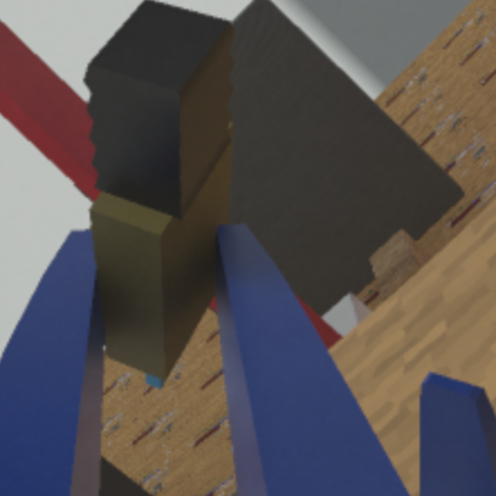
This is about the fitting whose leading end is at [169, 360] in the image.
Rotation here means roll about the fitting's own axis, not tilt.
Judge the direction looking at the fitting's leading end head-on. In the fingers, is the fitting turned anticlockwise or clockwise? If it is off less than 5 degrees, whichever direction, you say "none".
Anticlockwise

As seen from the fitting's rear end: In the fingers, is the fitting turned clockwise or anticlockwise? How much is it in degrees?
Clockwise, 28 degrees

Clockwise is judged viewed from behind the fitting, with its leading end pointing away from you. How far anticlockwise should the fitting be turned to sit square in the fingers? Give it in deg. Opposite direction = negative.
28

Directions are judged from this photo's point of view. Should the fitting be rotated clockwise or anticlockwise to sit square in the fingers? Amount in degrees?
Anticlockwise, 28 degrees
